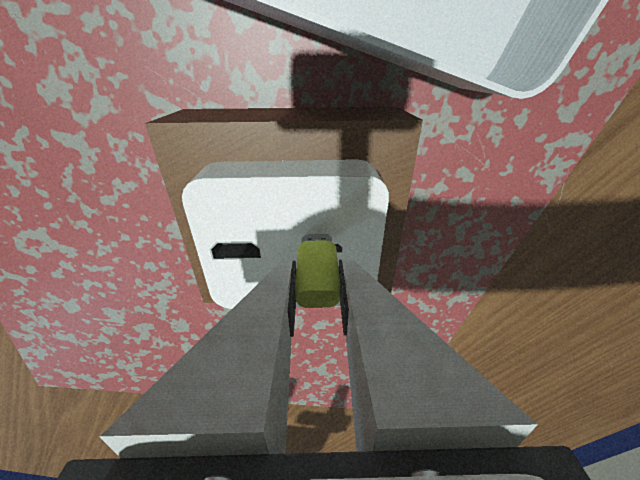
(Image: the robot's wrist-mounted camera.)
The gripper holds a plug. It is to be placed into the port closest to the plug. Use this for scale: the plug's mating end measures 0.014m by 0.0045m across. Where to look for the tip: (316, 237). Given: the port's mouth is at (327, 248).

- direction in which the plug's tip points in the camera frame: [-0.02, -0.55, 0.84]
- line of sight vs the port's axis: 34.7°
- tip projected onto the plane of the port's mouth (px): (316, 236)

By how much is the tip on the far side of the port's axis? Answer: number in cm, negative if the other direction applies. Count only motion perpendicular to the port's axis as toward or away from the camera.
-0.73

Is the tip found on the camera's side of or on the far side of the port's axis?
camera's side

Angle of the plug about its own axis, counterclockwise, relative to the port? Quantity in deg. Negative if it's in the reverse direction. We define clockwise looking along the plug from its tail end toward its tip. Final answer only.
0.3
